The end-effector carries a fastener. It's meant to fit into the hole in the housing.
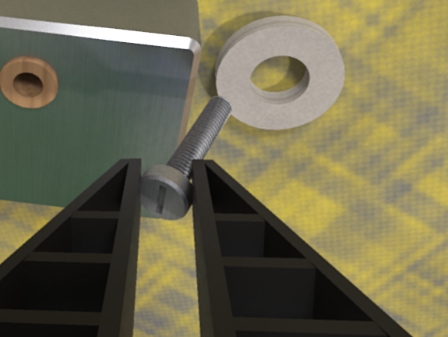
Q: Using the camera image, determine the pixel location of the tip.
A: (220, 105)

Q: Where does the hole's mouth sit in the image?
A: (27, 85)

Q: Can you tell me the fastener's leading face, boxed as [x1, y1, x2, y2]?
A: [209, 95, 232, 116]

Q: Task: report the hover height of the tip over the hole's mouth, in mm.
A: 2.6

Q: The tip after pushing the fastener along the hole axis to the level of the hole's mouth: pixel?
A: (219, 98)

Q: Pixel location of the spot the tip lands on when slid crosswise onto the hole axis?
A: (25, 92)

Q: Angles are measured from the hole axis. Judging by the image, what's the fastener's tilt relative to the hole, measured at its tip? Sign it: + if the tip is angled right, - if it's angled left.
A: 23°

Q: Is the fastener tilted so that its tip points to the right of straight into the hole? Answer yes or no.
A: yes

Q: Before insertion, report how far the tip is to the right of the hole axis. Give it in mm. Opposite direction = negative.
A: 38.5

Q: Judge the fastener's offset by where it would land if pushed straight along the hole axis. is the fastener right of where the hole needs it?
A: yes

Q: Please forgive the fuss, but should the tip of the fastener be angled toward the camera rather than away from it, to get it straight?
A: No

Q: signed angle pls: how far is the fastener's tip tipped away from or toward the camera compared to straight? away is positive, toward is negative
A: -3°

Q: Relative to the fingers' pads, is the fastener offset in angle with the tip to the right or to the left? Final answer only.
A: Right
